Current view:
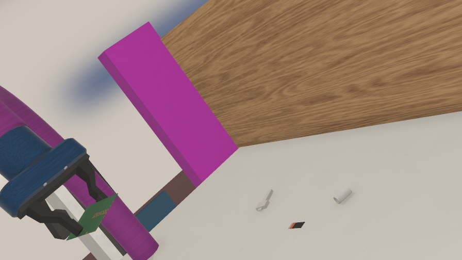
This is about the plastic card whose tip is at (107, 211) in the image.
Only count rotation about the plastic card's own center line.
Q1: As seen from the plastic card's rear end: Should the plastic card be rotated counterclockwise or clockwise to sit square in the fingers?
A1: Counterclockwise
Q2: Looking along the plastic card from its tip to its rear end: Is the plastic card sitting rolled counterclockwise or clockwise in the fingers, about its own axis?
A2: Counterclockwise
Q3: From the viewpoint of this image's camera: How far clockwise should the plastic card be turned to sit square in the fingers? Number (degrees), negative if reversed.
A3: +15
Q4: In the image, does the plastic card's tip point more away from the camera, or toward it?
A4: Toward
